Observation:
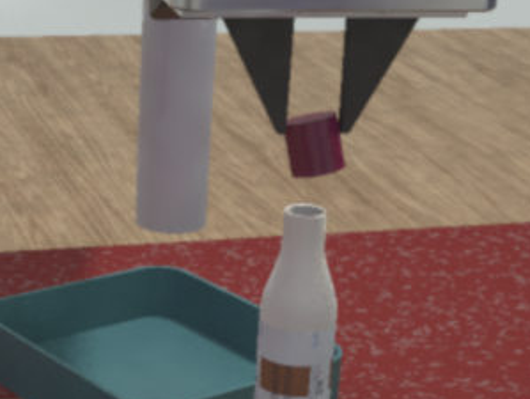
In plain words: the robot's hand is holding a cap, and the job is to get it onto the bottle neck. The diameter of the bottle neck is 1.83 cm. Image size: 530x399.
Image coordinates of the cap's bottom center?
(318, 171)
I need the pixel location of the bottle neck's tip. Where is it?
(305, 210)
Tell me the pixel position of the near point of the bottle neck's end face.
(305, 217)
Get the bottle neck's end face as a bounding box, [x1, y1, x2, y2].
[284, 204, 327, 217]
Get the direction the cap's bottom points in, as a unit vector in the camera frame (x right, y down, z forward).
[0.20, 0.94, 0.28]
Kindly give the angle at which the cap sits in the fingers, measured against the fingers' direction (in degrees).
15°
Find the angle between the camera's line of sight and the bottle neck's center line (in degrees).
72°
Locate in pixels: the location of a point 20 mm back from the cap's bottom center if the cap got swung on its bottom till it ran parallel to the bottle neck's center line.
(322, 125)
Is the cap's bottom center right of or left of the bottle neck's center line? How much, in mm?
right, 4.3 mm
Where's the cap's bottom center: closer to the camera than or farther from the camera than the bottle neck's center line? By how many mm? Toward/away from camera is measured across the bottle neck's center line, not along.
Can't tell exactly from this view: probably between 8.0 mm closer and 2.0 mm farther. A closer look or another angle would help.
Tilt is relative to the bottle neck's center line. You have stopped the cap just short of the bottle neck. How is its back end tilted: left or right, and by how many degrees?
Left, 14°
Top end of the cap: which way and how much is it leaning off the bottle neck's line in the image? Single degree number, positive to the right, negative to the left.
-14°
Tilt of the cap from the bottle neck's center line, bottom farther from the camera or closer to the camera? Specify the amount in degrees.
closer, 5°
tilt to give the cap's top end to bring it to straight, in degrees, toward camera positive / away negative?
+5°
